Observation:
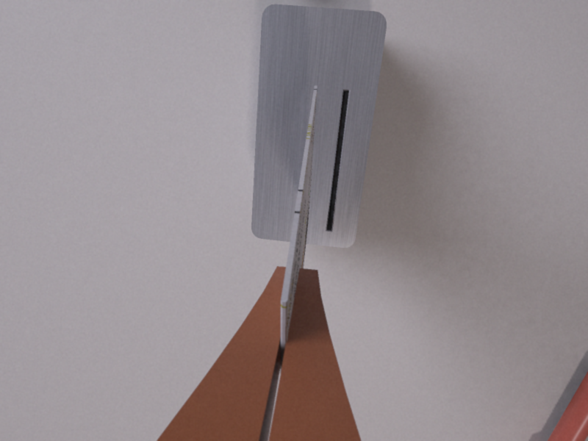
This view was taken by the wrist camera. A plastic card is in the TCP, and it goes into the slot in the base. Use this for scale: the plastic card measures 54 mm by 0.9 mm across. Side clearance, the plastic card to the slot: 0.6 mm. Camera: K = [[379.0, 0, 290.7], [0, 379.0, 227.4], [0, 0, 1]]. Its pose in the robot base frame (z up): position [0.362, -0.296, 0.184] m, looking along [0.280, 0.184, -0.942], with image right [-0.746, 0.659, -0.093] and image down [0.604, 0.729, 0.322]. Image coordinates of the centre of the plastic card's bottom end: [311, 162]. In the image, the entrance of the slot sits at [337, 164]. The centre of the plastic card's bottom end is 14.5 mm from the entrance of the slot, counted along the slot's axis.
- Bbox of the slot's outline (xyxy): [326, 90, 349, 230]
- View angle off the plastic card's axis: 30 degrees
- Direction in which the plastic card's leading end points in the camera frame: [0.10, -0.63, 0.77]
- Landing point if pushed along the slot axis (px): [312, 156]

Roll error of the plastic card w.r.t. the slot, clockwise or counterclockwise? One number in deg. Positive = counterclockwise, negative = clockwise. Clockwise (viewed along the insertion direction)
+1

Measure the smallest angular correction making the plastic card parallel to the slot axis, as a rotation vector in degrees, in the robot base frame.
[15, -14, 0]

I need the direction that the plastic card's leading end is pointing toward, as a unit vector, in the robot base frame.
[-0.24, -0.25, -0.94]

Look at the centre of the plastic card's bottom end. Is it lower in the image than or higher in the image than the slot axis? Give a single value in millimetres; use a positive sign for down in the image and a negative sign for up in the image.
-3.2

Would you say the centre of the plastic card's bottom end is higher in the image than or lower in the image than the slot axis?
Higher

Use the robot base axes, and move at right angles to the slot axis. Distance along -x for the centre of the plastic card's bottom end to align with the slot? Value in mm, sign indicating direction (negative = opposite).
+5.2

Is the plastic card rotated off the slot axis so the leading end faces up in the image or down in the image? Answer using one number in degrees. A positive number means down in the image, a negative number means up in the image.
-20

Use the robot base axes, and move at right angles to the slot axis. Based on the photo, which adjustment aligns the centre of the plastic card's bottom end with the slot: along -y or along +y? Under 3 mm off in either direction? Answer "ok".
+y
